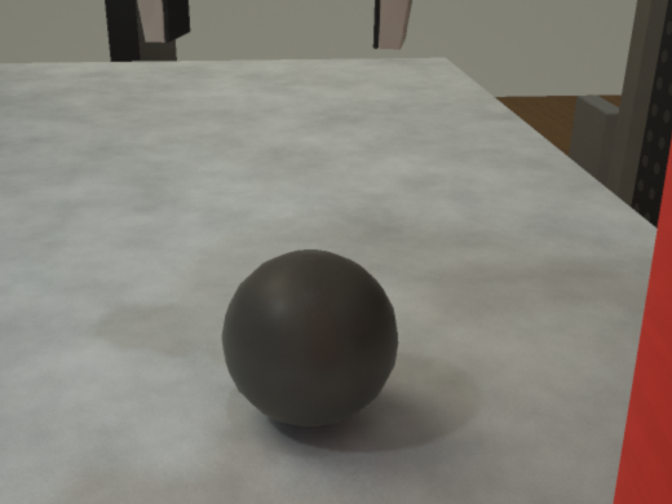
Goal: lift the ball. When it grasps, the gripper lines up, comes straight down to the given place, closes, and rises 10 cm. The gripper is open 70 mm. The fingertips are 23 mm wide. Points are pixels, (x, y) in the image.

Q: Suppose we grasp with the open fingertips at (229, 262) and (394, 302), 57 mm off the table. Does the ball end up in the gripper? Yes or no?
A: No
